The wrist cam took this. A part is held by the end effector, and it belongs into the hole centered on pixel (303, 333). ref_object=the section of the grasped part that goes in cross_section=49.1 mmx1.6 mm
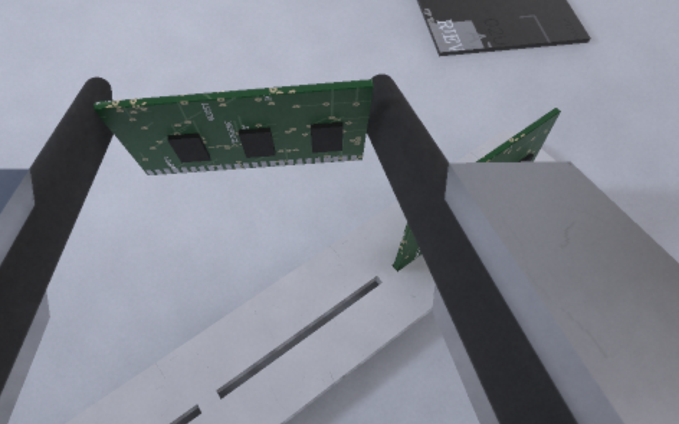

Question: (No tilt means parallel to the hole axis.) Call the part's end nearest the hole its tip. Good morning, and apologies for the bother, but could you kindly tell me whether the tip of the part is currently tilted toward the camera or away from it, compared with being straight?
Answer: Away
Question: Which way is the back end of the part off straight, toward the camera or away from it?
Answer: Toward the camera, by 14°.
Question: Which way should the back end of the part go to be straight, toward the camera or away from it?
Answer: Away from the camera, by 14°.
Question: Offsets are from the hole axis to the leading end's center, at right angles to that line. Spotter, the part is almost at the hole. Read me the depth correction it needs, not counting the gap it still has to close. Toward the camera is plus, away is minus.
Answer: +24 mm
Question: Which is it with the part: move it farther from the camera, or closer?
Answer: Move it closer to the camera, 24 mm.
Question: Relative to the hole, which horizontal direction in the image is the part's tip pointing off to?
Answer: Right
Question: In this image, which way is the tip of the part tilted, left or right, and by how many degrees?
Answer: Right, 4 degrees
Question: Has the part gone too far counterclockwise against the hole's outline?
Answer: No
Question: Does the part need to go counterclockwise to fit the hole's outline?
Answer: Yes
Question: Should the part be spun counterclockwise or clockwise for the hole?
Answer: Counterclockwise
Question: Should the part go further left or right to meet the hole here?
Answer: right
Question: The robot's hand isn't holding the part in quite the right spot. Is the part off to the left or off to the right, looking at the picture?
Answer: It's off to the left.
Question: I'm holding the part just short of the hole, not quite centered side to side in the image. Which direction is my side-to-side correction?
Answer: Rightward.
